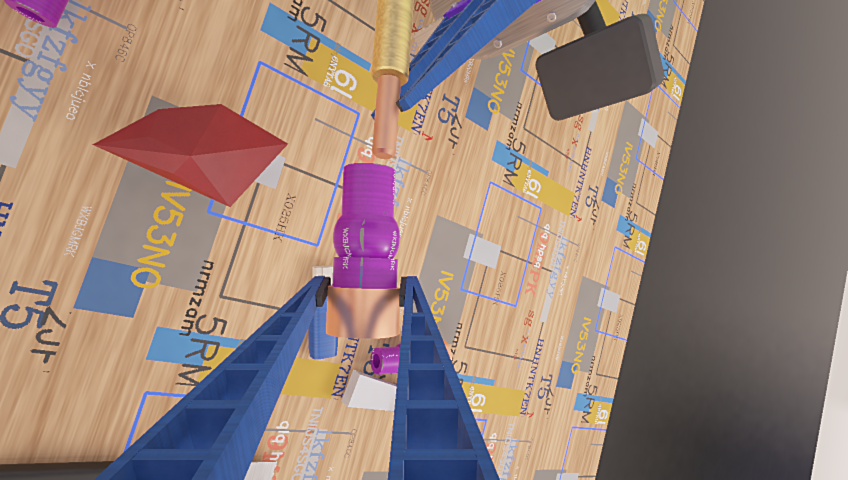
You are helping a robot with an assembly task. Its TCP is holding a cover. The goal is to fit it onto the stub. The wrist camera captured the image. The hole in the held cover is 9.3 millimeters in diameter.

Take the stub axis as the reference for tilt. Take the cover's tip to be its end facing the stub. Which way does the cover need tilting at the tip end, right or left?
Right
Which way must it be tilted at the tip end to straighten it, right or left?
right
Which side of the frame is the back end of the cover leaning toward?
Right
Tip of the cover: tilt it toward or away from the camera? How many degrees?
Away, 8°
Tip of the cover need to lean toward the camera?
No
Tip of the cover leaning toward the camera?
Yes
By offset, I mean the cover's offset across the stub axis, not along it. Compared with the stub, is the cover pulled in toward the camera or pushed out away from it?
Pulled in
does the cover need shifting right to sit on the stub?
yes
